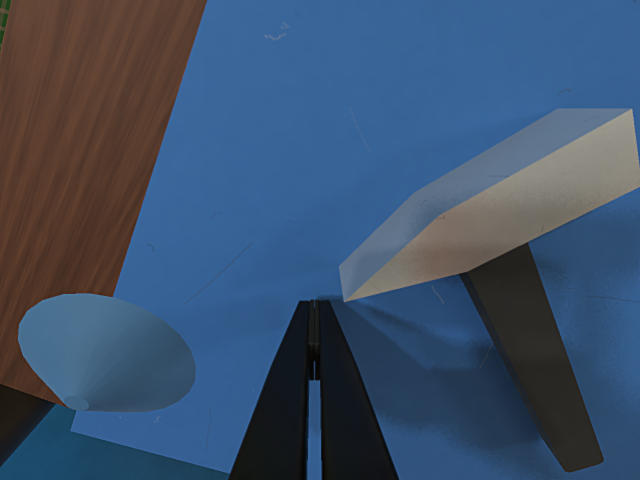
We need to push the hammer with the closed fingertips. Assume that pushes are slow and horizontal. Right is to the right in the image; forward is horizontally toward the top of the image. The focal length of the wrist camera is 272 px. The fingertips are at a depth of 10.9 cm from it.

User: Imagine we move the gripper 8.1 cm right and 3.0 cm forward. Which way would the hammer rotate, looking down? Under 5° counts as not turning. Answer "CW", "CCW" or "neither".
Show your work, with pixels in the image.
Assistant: The push goes from (314, 316) to (541, 249).
In the image, it goes mostly right.
The center of mass is at (488, 231). Projected to the push's height, it's at (484, 228).
The push's line passes below the center of mass.
Pushing right, below the center of mass, turns it counterclockwise.
Answer: CCW

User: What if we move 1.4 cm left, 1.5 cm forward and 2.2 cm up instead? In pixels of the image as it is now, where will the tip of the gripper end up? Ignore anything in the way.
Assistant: (268, 327)

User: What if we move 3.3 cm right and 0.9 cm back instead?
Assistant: (394, 331)

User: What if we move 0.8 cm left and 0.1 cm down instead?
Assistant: (294, 314)

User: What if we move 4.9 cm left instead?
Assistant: (192, 317)

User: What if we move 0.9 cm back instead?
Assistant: (314, 333)
